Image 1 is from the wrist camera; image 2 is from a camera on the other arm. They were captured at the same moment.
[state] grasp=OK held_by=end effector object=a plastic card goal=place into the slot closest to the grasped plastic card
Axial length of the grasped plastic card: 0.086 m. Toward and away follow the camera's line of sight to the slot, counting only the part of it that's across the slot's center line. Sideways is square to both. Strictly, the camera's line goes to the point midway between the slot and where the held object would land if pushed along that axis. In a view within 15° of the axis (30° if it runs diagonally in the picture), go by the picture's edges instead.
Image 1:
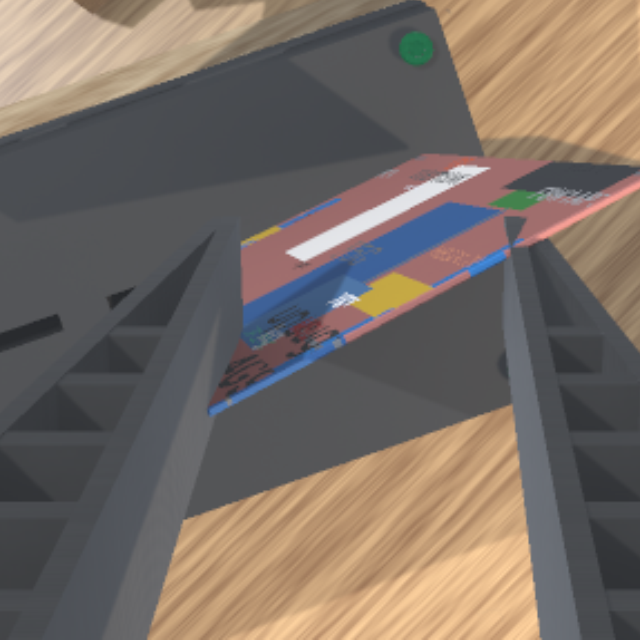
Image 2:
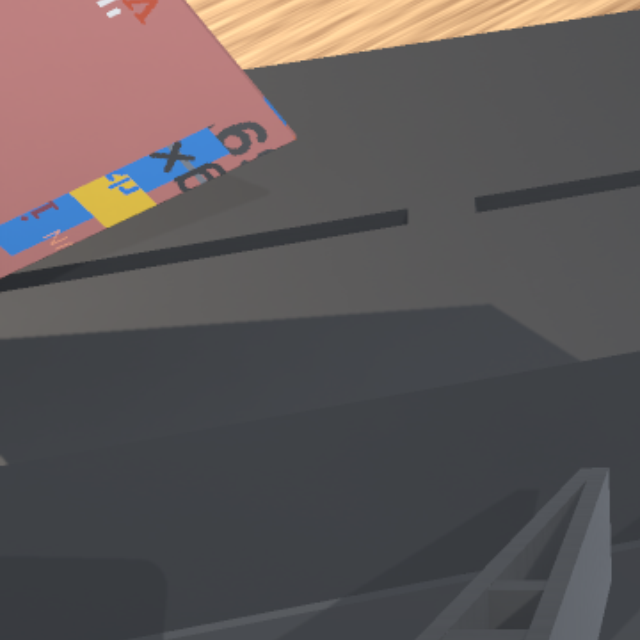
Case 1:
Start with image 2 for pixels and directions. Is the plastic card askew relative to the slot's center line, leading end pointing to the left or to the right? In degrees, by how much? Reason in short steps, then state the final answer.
Leading end at (95, 232)
10 mm back along its center line: (34, 176)
If it were straight, that would be at (58, 168)
The difference has a component of 25.5 px to the left
At about 9.71 px/mm, that's 25.5 / 9.71 = 2.6 mm
Its tail end leans asin(2.6 / 10) = 15° that way, so its leading end points to the right
=> Right, 15°
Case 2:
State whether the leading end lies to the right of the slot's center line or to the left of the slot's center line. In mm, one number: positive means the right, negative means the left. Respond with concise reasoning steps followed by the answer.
Leading end at (95, 232), slot at (186, 253)
Gap along the axis ≈ 9.5 mm
Pushed straight in, it lands at (127, 289)
Its miss has a component of 69.5 px to the left
Scale that way ≈ 8.58 px/mm
Offset = 69.5 / 8.58 = 8.1 mm
=> -8.1
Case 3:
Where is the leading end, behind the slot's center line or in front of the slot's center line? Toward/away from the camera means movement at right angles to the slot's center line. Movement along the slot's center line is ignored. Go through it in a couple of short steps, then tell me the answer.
Image 2: leading end at (95, 232), slot at (186, 253)
Image 1: leading end at (285, 223), slot at (262, 252)
Let g be the gap along the axis, d the offset away from image 2's camera, and s the offset to the right in image 2
s ≈ -8.1 mm
In image 2 it looks 6.3 mm out along the axis: 0.8 g + 0.6 d + 0.02 s = 6.3
In image 1 it looks 2.1 mm across the axis (right is positive): 0.88 d - 0.47 s = 2.1
Solving: g = 9.5 mm, d = -1.9 mm
=> In front
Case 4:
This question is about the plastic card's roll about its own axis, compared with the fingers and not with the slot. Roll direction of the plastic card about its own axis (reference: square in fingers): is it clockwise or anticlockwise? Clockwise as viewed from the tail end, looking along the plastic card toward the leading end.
Anticlockwise
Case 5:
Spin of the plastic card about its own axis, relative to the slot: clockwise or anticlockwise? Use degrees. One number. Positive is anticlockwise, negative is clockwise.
5
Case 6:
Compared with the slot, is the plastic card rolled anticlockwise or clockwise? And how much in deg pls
Anticlockwise, 5°
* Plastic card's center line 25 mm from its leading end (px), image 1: (318, 235)
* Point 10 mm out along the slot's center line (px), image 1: (257, 265)
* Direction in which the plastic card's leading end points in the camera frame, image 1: [-0.31, 0.07, 0.95]
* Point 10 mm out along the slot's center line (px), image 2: (156, 193)
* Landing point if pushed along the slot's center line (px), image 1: (288, 213)
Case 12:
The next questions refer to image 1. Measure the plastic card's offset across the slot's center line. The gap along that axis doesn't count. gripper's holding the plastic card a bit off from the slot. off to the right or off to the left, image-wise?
to the right
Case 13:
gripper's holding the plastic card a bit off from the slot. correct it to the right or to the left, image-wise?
to the left
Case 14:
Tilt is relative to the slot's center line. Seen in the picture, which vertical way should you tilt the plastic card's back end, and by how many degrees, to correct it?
Down, 7°
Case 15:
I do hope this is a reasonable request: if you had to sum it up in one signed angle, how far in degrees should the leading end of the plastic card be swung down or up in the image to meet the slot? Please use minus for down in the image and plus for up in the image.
+7°
